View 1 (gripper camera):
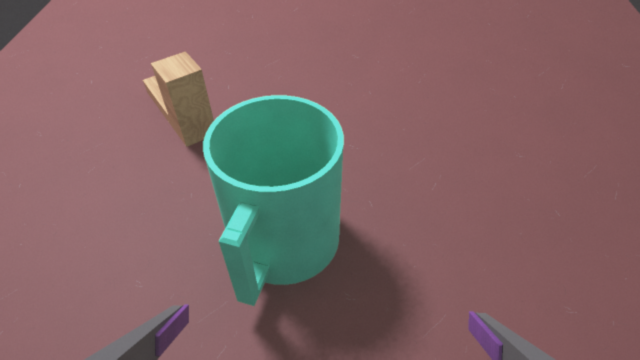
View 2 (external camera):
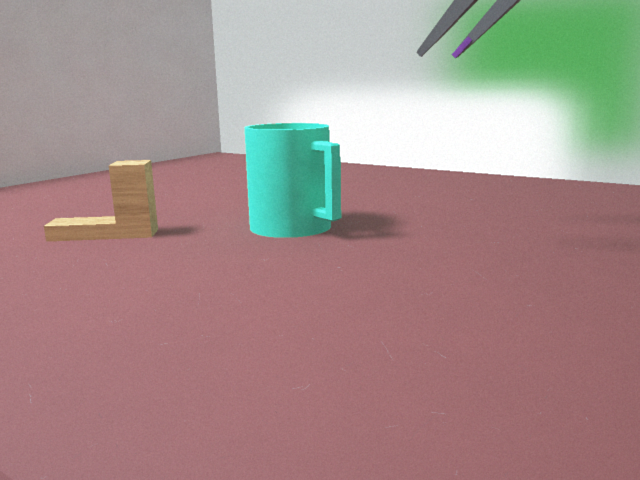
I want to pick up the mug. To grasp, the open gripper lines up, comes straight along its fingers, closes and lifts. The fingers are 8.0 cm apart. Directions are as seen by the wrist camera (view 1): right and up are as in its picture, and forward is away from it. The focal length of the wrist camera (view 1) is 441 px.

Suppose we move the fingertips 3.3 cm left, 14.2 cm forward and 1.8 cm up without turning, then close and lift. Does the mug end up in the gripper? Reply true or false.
true

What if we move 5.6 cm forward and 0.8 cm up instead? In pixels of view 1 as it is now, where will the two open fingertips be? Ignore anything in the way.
(229, 253) and (422, 258)

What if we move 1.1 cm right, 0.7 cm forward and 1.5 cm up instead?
(232, 256) and (498, 262)
